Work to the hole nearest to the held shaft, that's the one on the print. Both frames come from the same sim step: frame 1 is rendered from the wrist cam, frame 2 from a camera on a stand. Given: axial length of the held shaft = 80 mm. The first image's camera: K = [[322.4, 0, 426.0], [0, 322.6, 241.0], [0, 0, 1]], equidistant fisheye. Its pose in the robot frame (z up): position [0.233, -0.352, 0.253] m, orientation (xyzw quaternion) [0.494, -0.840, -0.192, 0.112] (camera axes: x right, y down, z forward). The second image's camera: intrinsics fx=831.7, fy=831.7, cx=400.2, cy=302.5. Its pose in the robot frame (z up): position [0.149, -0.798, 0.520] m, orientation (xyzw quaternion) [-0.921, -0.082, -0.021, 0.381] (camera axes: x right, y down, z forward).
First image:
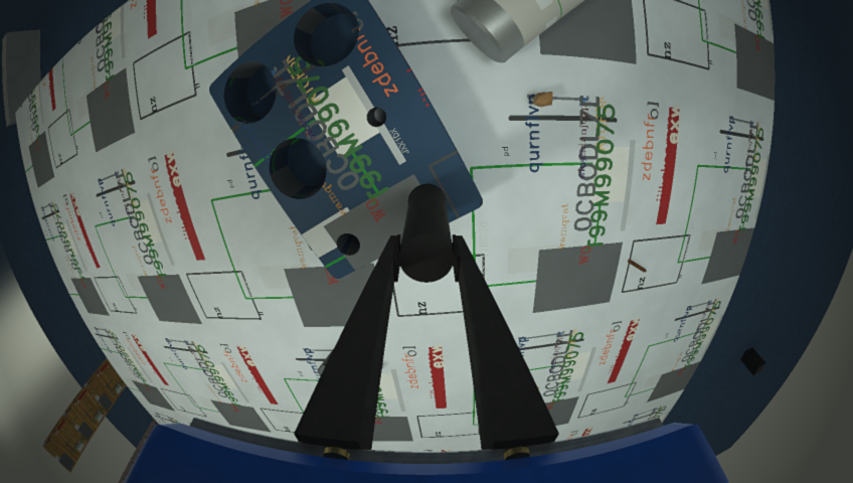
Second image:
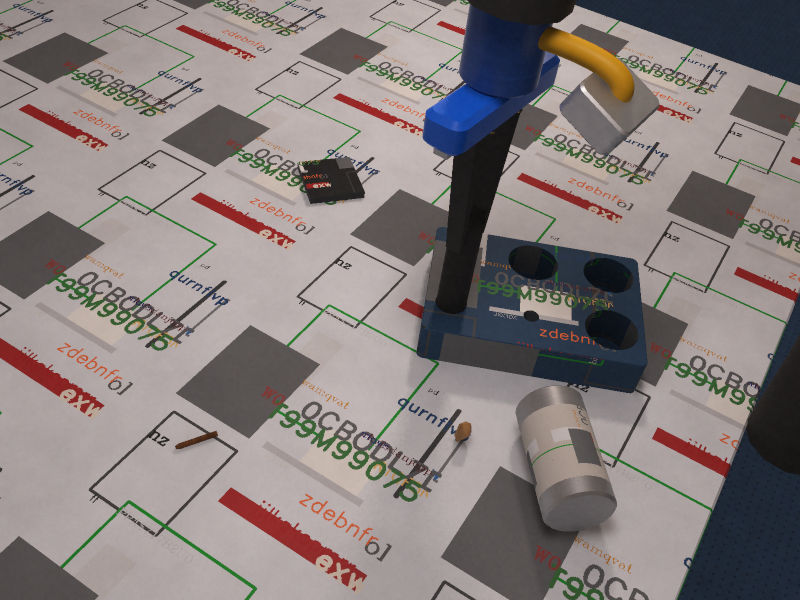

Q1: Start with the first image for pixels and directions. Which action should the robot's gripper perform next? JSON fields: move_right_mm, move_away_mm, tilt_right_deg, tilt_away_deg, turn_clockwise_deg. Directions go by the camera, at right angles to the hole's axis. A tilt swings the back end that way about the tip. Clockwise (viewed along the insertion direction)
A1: {"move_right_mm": -0.3, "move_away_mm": 0.2, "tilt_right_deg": 0, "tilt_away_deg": 0, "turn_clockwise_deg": 0}
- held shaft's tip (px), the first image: (427, 202)
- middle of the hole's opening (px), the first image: (427, 202)
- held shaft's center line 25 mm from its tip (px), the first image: (427, 215)
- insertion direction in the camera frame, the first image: [0.00, -0.43, 0.90]
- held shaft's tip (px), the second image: (451, 302)
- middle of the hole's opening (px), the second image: (451, 302)
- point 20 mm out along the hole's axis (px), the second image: (454, 284)
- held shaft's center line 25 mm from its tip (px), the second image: (455, 280)
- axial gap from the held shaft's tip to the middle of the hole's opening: 0.2 mm
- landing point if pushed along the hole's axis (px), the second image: (451, 302)
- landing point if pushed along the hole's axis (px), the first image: (427, 201)
